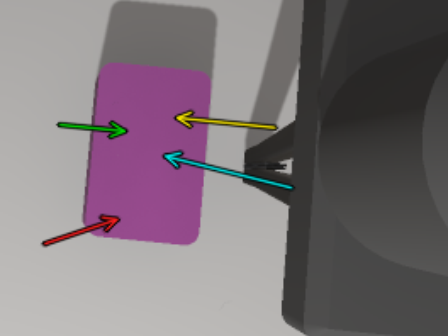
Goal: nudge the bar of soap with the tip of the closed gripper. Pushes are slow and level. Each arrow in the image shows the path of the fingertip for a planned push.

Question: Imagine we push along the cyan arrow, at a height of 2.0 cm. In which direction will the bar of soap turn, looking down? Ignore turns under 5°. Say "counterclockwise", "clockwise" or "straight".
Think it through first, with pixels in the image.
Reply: The push goes from [291, 187] to [166, 156].
In the image, it goes mostly left.
The center of mass is at [144, 154].
The push's line passes through the center of mass.
Pushing left, through the center of mass, slides it with almost no turn.
Answer: straight
